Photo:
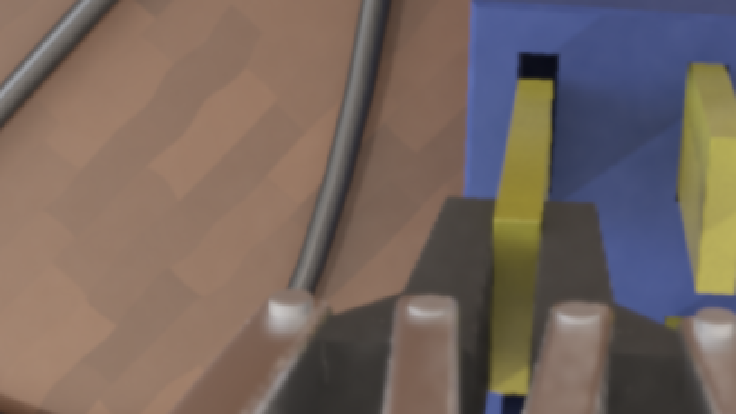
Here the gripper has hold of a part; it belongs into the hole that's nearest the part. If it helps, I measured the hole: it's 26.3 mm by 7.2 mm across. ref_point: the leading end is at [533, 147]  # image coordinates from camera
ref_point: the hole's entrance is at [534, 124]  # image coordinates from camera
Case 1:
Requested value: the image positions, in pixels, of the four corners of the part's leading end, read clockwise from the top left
[518, 78], [552, 80], [547, 213], [514, 211]
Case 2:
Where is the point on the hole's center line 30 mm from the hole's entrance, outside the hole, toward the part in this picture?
[528, 178]
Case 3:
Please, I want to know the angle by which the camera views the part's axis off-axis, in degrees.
18 degrees
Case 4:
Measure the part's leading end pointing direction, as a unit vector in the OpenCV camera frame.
[0.02, -0.34, 0.94]
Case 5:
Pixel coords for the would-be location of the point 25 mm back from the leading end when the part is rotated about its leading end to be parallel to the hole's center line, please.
[527, 193]
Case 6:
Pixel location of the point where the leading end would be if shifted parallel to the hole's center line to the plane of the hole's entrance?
[533, 145]
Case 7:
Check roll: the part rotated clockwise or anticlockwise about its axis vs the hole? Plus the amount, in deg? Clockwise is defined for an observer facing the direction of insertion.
anticlockwise, 1 degree
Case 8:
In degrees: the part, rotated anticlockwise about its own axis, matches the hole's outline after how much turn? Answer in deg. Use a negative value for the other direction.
-1
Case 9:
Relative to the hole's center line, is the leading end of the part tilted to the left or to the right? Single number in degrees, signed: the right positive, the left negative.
0
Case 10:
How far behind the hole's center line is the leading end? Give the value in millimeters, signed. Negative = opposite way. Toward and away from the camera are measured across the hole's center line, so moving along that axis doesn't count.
3.9
